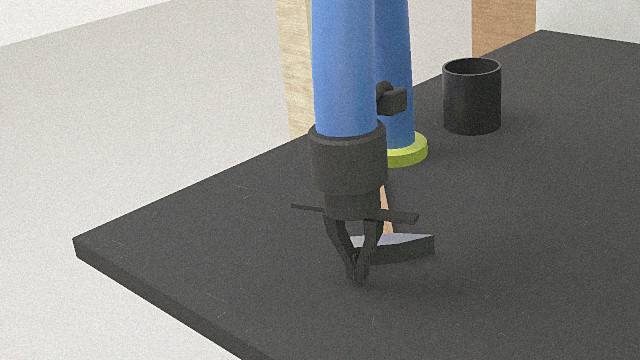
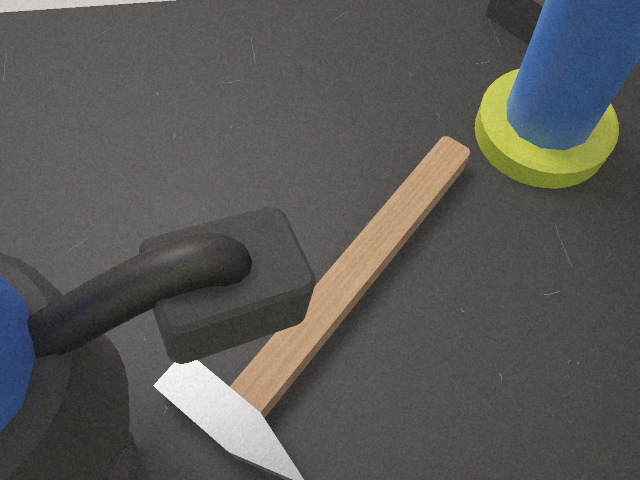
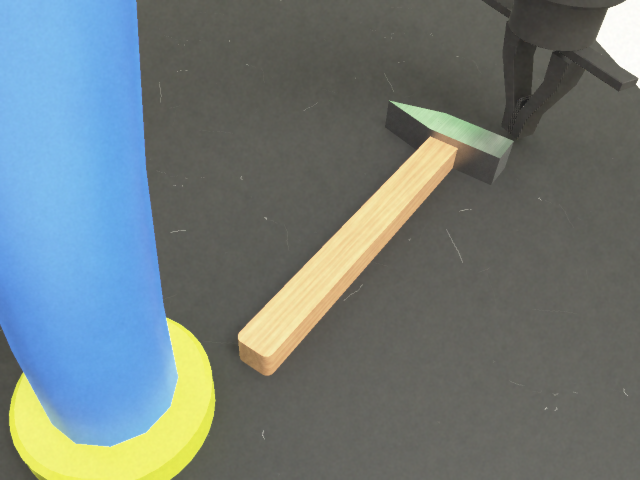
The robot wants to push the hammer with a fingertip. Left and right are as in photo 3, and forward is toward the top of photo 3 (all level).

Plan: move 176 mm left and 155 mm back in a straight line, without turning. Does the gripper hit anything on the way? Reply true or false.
true
